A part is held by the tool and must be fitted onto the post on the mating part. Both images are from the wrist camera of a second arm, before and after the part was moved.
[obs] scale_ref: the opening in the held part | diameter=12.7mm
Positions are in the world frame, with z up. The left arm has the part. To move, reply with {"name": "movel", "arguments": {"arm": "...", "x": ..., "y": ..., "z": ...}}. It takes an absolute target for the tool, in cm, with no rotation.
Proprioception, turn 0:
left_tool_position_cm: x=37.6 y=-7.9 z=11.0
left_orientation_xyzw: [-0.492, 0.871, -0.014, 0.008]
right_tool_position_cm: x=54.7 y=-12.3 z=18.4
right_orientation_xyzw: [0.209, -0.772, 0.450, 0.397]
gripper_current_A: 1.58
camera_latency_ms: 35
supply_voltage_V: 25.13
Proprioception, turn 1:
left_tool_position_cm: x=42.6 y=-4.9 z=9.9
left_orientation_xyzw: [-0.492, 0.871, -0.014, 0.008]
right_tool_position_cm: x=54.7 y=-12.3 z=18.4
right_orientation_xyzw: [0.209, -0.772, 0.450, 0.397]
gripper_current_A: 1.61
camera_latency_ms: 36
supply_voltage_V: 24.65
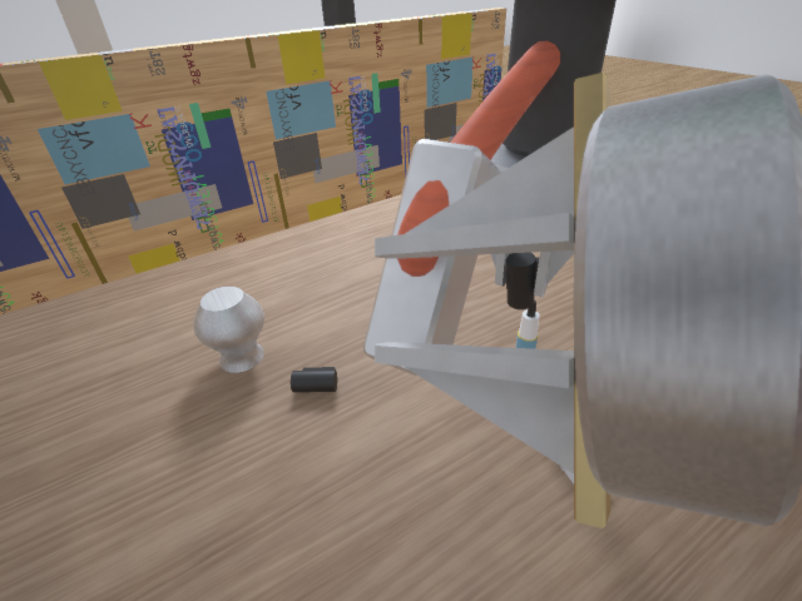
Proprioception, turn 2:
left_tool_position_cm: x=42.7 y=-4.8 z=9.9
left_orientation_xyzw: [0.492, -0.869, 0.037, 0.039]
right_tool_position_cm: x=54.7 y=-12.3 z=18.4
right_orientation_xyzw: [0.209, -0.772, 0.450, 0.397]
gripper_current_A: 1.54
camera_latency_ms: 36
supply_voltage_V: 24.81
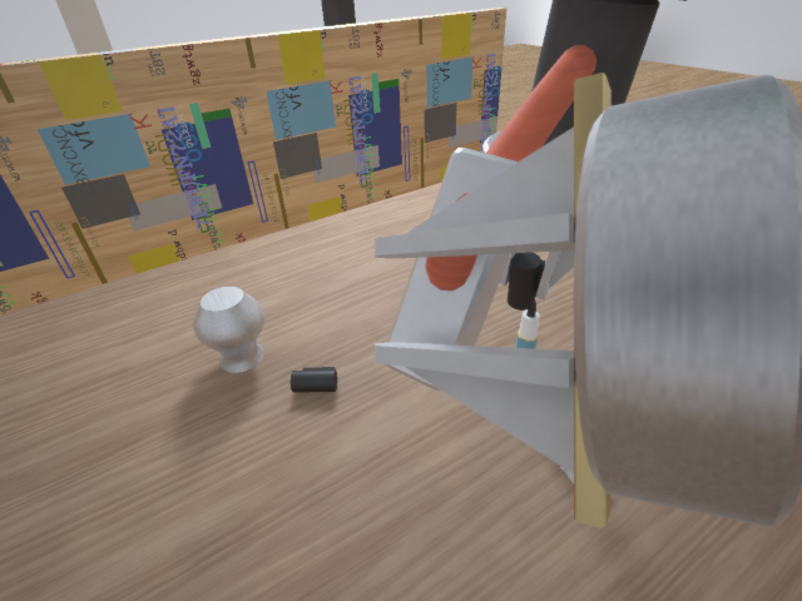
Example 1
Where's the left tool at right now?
x=42.7 y=-4.8 z=9.9
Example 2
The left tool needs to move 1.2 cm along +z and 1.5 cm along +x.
{"name": "movel", "arguments": {"arm": "left", "x": 44.2, "y": -4.8, "z": 11.1}}
